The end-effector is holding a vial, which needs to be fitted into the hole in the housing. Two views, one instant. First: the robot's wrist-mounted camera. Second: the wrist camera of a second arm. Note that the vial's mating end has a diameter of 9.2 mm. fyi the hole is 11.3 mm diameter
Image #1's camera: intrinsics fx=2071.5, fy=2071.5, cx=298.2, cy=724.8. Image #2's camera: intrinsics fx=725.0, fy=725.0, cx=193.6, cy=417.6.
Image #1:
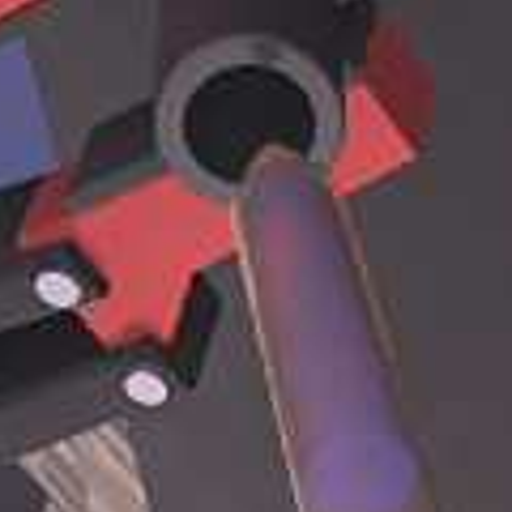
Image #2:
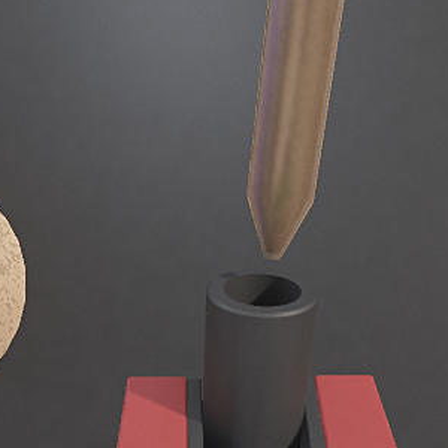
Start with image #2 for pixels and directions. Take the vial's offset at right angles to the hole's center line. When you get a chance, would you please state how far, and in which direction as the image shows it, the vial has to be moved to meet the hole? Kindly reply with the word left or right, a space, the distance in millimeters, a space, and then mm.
left 1 mm
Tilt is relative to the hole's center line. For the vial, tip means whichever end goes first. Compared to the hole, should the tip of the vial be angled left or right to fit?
Right.
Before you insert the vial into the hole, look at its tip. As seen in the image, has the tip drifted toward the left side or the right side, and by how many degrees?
The left side, 3 degrees
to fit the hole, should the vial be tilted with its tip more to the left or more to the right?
right
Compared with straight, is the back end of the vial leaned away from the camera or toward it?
Away from the camera
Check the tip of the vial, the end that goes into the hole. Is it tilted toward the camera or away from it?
Toward the camera
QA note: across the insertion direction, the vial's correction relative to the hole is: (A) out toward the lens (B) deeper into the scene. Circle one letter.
A
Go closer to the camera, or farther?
Closer.
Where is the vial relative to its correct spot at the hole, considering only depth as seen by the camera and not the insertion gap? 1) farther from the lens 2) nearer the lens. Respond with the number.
1
